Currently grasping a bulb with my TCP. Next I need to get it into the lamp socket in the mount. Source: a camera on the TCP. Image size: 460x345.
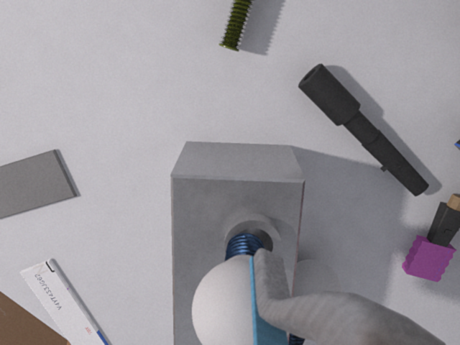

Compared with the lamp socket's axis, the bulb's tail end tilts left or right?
Left
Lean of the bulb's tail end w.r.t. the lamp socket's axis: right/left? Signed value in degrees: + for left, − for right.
3
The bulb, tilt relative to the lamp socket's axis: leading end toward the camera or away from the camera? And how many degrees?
4 degrees toward
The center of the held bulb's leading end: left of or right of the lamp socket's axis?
Left
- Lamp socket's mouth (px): (253, 246)
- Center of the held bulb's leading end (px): (245, 247)
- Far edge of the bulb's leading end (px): (246, 263)
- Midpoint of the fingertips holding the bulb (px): (238, 302)
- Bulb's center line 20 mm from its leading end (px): (243, 291)
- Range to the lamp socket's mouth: 12.6 cm
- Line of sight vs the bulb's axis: 35 degrees
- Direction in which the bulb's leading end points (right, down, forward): [0.06, -0.40, 0.91]
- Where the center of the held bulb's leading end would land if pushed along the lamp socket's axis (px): (245, 246)
